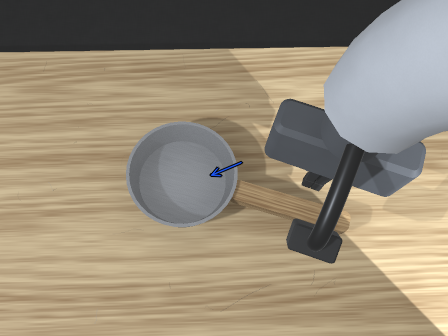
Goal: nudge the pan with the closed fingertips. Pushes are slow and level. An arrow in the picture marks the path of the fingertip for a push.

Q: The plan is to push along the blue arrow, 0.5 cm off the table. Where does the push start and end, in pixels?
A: From (241, 162) to (211, 175)

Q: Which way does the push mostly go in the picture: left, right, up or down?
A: left

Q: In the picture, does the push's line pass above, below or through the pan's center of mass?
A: Through it

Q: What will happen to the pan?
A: It slides along with almost no turn.
